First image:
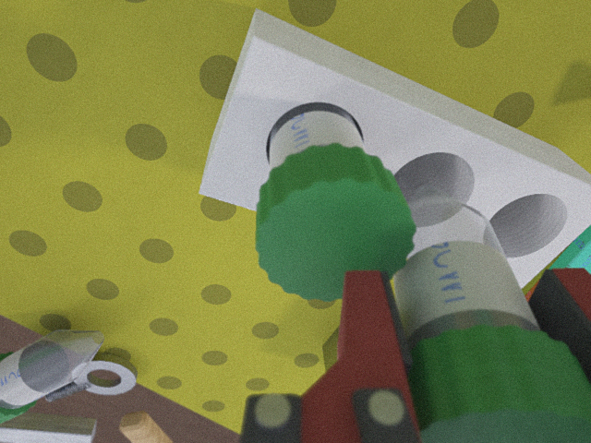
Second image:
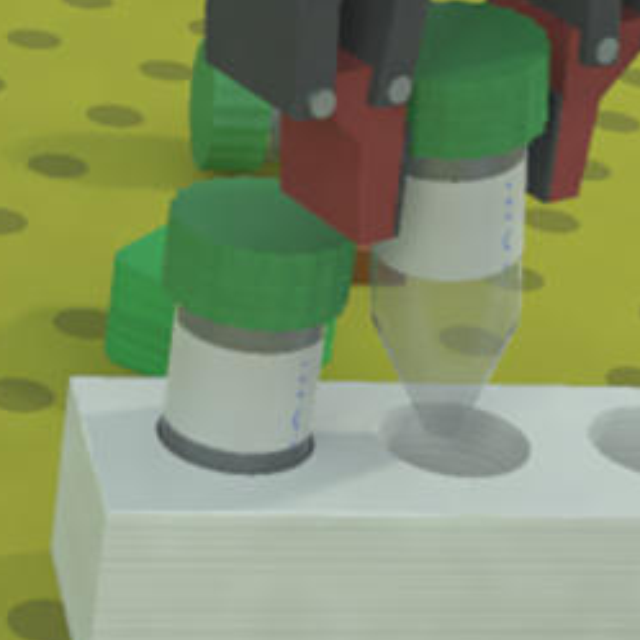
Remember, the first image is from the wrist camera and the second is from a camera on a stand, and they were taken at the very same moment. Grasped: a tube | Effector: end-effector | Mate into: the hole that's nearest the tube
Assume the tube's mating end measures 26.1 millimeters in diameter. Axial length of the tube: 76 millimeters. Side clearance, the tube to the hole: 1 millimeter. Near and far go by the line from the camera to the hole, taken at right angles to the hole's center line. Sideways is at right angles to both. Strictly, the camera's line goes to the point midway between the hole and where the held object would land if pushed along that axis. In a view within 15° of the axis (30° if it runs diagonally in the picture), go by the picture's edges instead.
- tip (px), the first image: (425, 193)
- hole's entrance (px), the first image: (429, 192)
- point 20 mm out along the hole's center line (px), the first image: (453, 232)
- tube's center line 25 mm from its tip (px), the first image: (441, 247)
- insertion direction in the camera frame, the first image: [-0.06, -0.61, 0.79]
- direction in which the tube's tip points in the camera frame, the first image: [0.10, -0.61, 0.79]
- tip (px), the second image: (442, 427)
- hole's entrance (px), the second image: (453, 439)
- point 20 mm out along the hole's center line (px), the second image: (469, 338)
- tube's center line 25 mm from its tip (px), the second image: (445, 306)
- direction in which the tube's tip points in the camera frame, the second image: [-0.01, 0.89, 0.45]
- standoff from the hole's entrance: 0.0023 m
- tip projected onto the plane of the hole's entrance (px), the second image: (440, 438)
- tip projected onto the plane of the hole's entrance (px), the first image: (423, 189)

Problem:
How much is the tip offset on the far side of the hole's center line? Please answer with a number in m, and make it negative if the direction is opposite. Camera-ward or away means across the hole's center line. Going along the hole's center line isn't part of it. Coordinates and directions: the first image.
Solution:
-0.0021

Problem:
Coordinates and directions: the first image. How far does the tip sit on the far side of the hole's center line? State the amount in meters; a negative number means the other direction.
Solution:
-0.0021

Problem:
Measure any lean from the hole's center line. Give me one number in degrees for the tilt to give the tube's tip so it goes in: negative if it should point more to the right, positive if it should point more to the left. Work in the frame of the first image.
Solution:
+8°

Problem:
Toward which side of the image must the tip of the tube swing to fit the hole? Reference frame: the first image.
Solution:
Left

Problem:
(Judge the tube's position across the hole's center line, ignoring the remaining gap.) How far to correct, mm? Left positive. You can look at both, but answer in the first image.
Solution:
-1.1 mm

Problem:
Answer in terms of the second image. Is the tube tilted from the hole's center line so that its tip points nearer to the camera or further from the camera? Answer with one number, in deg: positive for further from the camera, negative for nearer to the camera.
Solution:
6

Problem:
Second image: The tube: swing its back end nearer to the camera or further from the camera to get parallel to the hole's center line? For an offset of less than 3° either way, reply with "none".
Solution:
further
